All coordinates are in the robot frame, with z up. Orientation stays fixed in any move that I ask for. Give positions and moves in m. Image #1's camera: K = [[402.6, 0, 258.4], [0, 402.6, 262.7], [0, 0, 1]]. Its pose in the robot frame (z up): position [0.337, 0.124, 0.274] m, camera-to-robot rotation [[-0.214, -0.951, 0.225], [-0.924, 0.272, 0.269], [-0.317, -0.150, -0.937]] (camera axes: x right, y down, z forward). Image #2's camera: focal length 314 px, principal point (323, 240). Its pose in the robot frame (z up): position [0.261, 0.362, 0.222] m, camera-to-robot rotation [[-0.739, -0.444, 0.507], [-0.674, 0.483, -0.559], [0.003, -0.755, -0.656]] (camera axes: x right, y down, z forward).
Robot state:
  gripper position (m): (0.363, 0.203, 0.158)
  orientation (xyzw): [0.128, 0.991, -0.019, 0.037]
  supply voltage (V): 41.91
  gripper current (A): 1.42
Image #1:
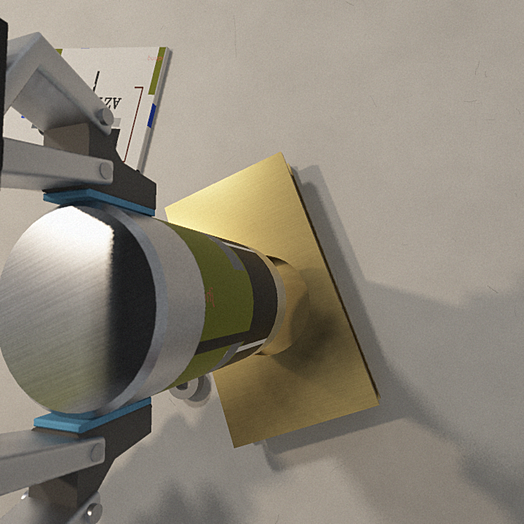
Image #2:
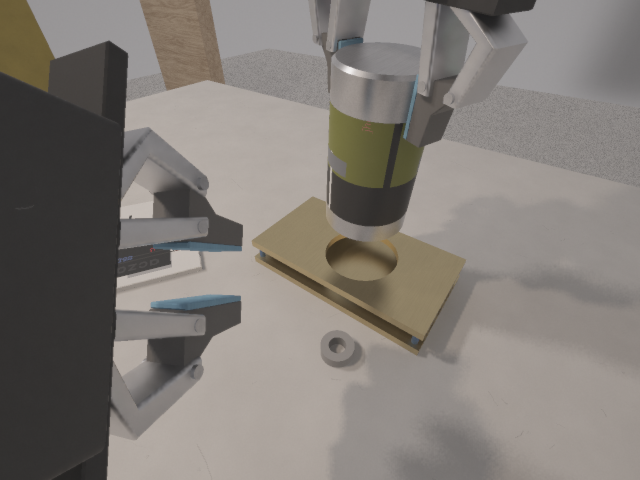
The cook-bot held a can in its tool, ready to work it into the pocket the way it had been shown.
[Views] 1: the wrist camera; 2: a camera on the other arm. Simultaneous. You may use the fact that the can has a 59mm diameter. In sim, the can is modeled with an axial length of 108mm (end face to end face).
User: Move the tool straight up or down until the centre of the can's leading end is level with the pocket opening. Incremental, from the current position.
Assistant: (0.000, 0.000, -0.040)

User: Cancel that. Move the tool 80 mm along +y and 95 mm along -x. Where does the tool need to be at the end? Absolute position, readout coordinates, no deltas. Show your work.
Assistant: Now at (0.363, 0.203, 0.158)
Move by (-0.095, 0.080, 0.000)
x: 0.363 - 0.095 = 0.268
y: 0.203 + 0.080 = 0.283
z: 0.158 + 0.000 = 0.158
Answer: (0.268, 0.283, 0.158)

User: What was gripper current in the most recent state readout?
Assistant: 1.42 A
